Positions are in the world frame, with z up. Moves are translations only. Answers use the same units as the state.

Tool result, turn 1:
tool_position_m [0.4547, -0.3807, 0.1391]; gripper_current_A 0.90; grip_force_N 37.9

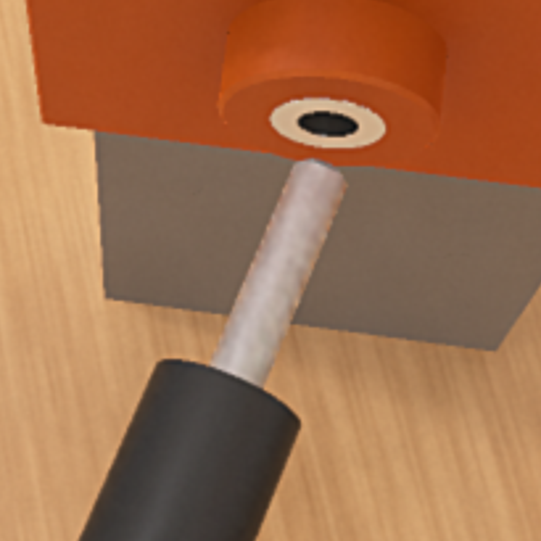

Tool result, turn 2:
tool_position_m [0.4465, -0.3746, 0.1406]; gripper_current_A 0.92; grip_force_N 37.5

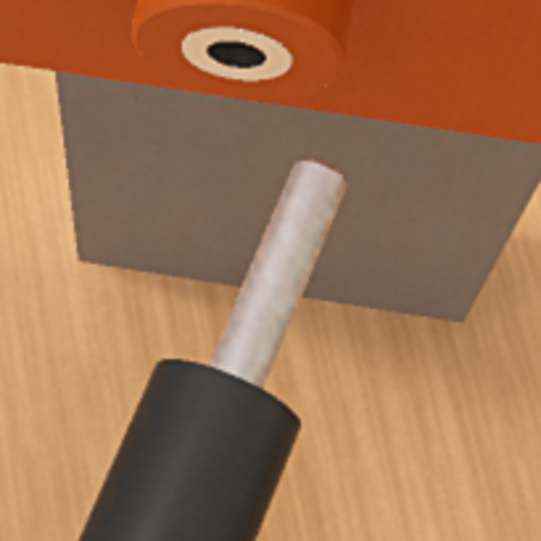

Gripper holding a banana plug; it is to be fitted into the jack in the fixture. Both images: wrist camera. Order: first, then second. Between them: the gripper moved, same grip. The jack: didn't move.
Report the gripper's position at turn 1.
[0.4547, -0.3807, 0.1391]
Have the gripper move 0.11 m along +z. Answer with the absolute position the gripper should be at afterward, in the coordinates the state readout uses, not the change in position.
[0.4465, -0.3746, 0.2506]
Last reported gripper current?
0.92 A
